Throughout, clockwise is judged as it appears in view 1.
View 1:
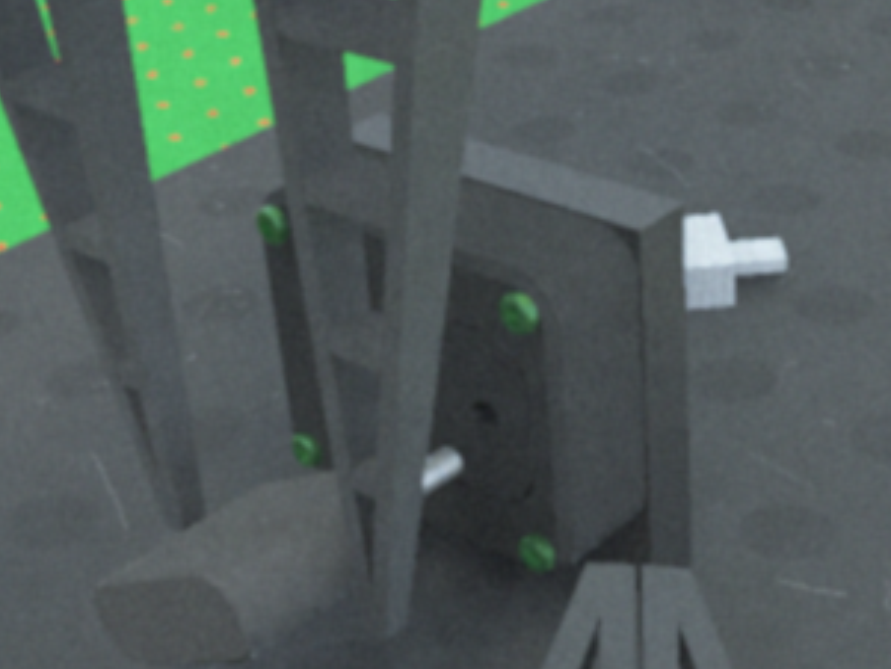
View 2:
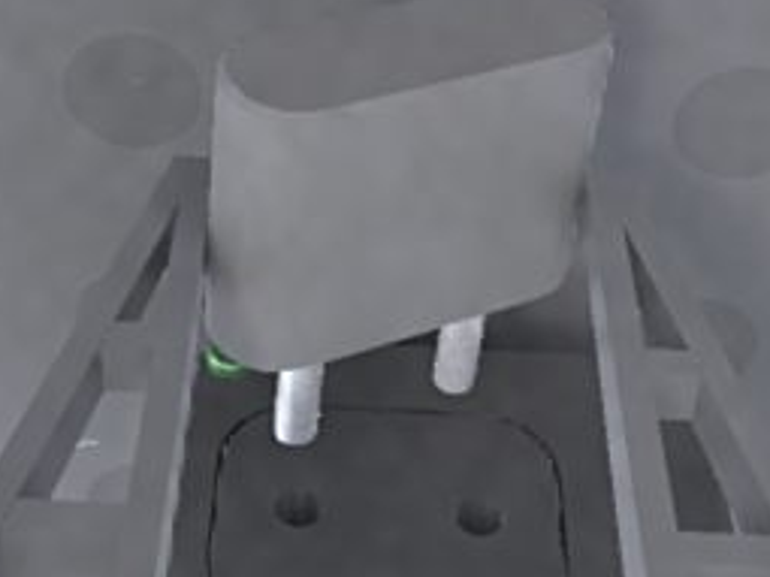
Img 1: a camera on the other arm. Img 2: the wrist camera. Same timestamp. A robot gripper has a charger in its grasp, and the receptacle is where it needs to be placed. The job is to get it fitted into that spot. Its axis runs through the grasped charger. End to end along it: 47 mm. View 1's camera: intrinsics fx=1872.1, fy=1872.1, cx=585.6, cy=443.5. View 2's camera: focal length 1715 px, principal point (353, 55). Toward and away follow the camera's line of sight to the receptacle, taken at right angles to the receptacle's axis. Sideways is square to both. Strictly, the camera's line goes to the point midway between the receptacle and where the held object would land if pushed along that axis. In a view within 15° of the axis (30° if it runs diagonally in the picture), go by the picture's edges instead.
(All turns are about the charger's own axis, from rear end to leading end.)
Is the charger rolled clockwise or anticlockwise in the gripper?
anticlockwise
